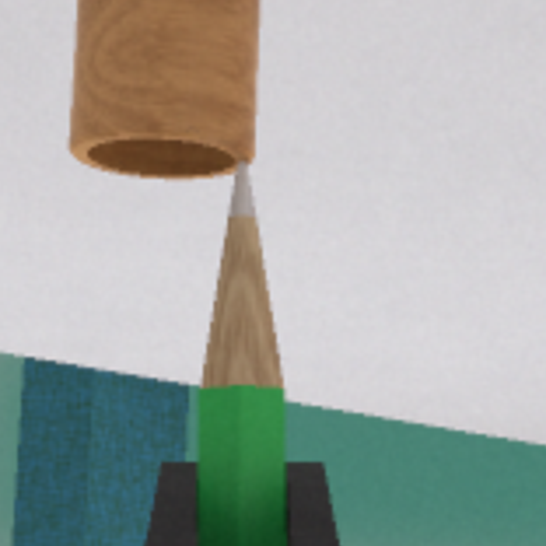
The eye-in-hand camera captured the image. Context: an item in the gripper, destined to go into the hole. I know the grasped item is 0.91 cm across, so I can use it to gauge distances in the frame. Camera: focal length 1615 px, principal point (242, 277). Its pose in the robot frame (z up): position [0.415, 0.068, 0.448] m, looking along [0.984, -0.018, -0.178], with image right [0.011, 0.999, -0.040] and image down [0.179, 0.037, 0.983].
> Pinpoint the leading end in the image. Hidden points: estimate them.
(242, 163)
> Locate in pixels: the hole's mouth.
(161, 158)
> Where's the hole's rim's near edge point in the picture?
(160, 139)
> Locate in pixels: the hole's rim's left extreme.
(87, 154)
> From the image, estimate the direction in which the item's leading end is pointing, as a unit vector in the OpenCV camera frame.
[0.00, -0.98, 0.20]
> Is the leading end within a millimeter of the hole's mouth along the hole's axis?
yes
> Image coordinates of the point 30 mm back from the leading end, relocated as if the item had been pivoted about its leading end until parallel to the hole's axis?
(228, 486)
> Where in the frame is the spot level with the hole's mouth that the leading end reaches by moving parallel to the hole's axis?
(242, 161)
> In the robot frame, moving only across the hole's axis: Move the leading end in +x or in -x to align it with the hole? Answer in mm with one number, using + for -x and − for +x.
0.0
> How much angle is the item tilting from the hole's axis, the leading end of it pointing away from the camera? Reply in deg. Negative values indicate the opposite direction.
1
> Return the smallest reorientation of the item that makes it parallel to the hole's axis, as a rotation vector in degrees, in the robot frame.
[2, 1, 0]
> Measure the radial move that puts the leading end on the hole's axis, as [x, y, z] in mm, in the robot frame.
[0.0, -7.6, 0.0]
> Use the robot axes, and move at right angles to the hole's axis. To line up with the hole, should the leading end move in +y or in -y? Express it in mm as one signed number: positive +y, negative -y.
-7.6
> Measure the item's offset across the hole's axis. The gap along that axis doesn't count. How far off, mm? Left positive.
-7.6 mm
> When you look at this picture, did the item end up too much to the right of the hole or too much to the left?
right
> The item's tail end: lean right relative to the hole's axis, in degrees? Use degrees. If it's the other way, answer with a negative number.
2
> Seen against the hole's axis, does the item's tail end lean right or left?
right
